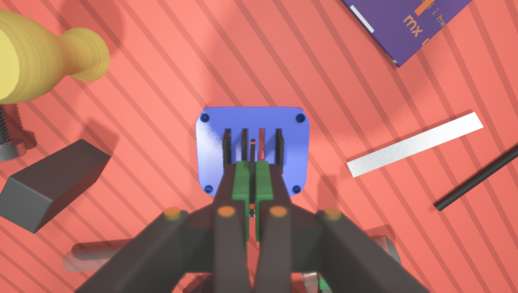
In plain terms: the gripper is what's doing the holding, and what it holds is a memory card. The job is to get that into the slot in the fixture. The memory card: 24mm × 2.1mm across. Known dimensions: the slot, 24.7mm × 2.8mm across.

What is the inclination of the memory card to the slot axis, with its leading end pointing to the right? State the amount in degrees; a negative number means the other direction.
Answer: 1
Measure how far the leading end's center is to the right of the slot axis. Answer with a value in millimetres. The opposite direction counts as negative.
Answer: -4.7
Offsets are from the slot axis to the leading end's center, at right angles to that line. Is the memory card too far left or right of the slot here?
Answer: left
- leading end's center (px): (253,161)
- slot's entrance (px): (261,150)
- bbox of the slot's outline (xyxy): [258, 129, 264, 171]
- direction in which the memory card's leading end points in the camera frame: [0.02, -0.32, 0.95]
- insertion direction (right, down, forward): [0.00, -0.32, 0.95]
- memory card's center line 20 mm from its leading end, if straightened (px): (253,178)
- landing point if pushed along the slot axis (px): (253,150)
